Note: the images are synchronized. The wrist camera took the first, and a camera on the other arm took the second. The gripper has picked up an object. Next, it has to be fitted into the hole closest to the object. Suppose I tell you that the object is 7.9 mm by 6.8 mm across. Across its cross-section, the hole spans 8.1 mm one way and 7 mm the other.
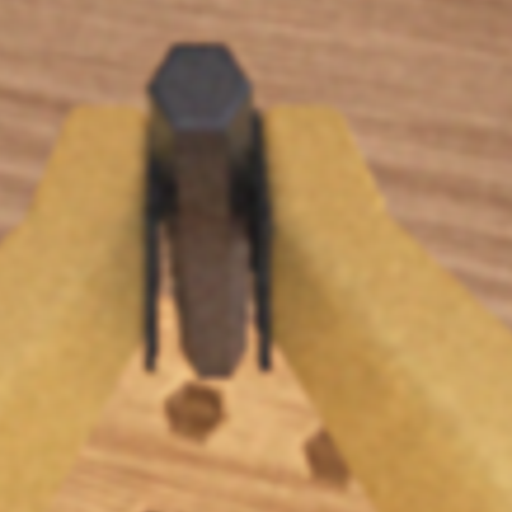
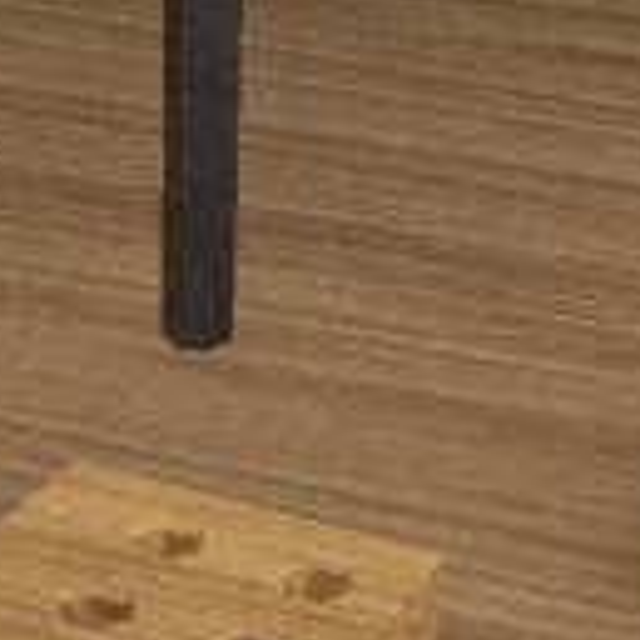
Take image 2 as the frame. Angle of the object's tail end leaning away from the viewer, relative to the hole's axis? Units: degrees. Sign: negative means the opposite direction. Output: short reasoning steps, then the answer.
If it were straight, the object would be seen about 67° from end-on
It's seen about 67° from end-on
Its tail end leans 67 - 67 = 0°
=> 0
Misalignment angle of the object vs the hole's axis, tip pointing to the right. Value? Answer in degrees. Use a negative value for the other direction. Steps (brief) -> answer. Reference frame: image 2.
Tip at [197, 340]
30 mm back along its center line: [202, 63]
If it were straight, that would be at [208, 64]
The difference has a component of 6.4 px to the left
At about 9.88 px/mm, that's 6.4 / 9.88 = 0.6 mm
Its tail end leans asin(0.6 / 30) = 1° that way, so its tip points to the right
=> 1
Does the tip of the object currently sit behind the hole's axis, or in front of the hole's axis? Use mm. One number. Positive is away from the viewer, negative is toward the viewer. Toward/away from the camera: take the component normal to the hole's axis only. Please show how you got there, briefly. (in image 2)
Tip at [197, 340], hole at [165, 538]
Gap along the axis ≈ 23.8 mm
Pushed straight in, it lands at [189, 534]
Its miss has a component of 5.3 px away from the viewer
Scale that way ≈ 4.22 px/mm
Offset = 5.3 / 4.22 = 1.3 mm
=> 1.3
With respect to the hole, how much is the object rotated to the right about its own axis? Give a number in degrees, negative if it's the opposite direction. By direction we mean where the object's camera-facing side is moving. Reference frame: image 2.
17
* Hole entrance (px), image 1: [193, 408]
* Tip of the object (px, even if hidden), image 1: [214, 351]
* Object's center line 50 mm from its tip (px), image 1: [206, 215]
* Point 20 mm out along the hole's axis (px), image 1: [192, 372]
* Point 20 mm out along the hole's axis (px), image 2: [171, 376]
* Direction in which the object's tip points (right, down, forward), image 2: [-0.05, 0.87, 0.49]
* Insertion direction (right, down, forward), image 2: [-0.07, 0.86, 0.50]
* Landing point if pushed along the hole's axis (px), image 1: [212, 395]
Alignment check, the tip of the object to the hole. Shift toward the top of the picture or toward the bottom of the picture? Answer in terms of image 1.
Down
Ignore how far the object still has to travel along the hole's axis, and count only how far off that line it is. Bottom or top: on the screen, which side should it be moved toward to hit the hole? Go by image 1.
bottom
